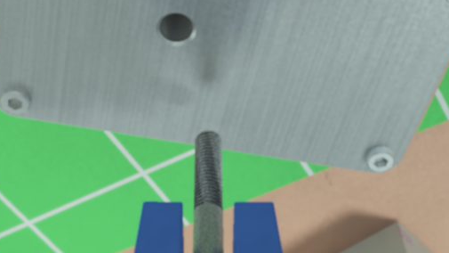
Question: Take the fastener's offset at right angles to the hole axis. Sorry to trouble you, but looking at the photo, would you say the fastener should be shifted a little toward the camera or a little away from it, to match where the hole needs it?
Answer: toward
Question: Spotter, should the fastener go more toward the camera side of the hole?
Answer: Yes
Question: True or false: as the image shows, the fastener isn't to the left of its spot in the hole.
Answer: True
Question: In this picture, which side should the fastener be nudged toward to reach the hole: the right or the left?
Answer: It should be nudged toward the left.
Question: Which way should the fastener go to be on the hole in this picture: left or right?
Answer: left
